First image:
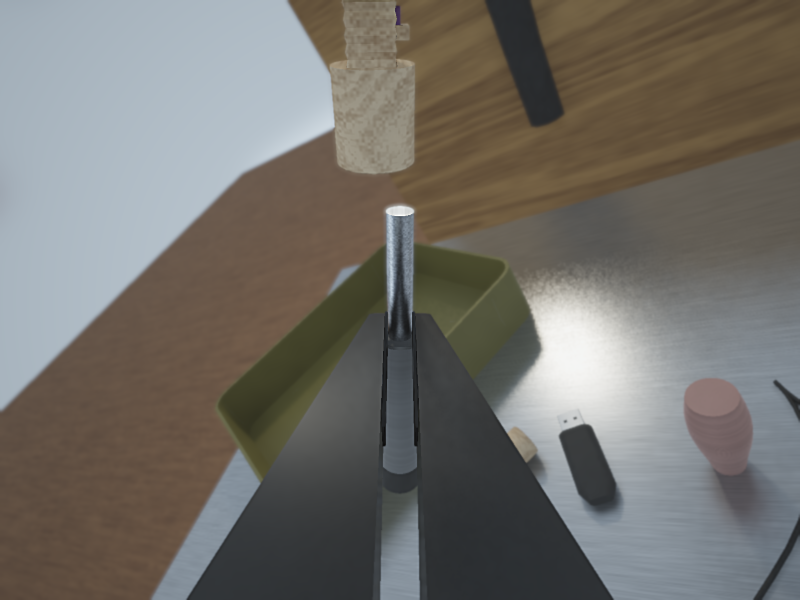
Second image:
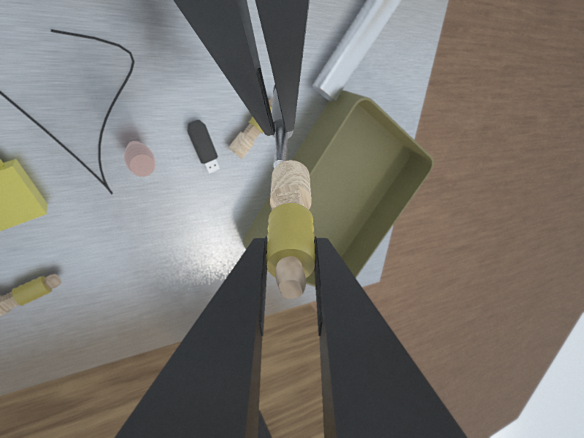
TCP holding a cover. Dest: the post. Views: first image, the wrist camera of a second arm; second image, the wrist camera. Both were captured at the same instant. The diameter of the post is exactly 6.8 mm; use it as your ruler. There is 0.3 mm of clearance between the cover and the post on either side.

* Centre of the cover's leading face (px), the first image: [375, 161]
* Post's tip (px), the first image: [399, 211]
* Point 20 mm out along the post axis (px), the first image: [399, 123]
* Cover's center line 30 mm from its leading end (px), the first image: [370, 6]
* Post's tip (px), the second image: [280, 165]
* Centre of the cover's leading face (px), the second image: [290, 176]
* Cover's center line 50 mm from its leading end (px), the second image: [290, 252]
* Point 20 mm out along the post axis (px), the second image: [279, 190]
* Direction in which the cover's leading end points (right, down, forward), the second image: [0.00, -0.63, 0.77]
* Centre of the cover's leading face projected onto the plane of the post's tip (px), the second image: [290, 162]
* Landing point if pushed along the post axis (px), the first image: [377, 212]
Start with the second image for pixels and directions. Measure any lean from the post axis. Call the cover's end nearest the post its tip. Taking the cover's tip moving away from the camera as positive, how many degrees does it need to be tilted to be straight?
-3°
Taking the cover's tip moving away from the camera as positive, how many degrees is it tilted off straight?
3°
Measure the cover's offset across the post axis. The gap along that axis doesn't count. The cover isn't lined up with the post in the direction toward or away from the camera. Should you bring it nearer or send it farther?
Farther
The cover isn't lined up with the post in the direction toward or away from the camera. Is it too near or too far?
Too near
